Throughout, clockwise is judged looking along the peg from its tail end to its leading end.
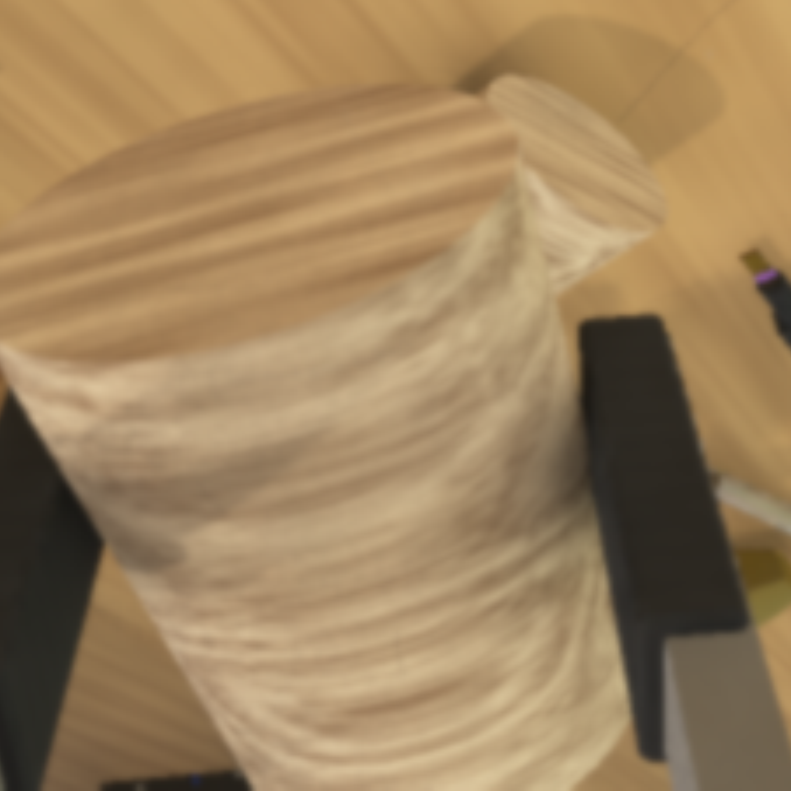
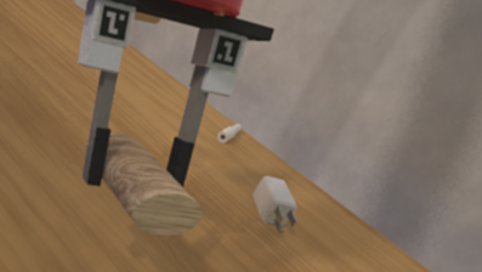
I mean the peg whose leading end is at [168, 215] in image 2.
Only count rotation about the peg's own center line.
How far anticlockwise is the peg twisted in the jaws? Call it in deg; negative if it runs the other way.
7
